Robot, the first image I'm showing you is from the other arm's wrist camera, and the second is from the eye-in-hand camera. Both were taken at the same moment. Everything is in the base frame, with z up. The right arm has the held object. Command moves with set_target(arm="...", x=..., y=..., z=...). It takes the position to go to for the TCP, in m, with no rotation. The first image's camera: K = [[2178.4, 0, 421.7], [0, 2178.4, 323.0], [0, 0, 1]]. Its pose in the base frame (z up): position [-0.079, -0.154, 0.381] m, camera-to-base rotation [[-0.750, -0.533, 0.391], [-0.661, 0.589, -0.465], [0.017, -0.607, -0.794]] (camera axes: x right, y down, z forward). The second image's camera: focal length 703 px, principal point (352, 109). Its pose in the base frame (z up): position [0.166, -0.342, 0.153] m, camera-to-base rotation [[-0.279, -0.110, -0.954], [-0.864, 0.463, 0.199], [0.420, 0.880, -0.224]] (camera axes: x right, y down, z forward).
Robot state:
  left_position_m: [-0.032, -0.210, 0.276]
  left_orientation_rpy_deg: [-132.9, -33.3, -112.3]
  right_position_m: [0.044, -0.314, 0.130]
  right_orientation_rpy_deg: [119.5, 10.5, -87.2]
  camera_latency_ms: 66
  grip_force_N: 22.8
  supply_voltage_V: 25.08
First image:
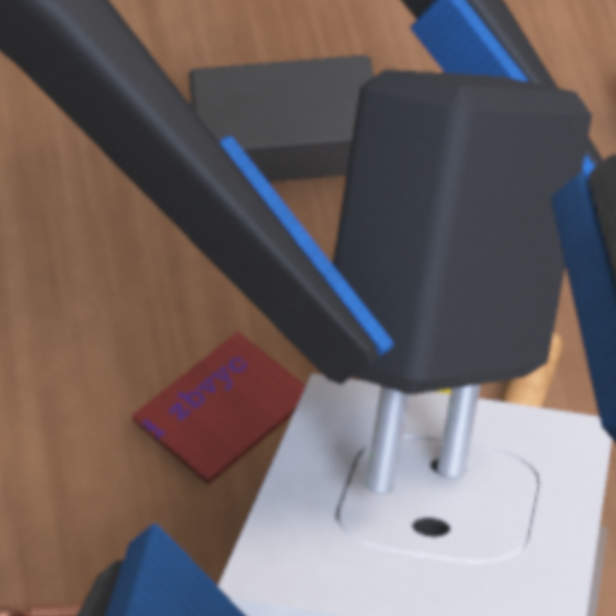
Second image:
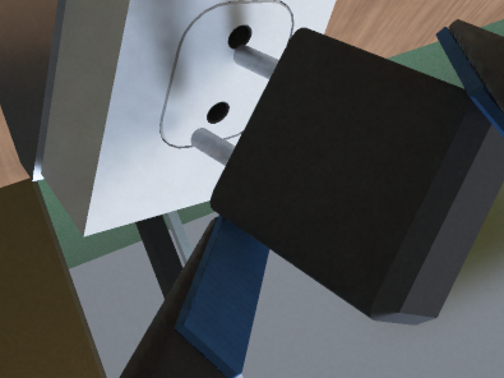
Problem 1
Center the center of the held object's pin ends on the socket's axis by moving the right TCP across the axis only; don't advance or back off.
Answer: set_target(arm="right", x=0.042, y=-0.318, z=0.129)
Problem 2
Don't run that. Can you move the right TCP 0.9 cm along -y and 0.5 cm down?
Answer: set_target(arm="right", x=0.044, y=-0.323, z=0.125)
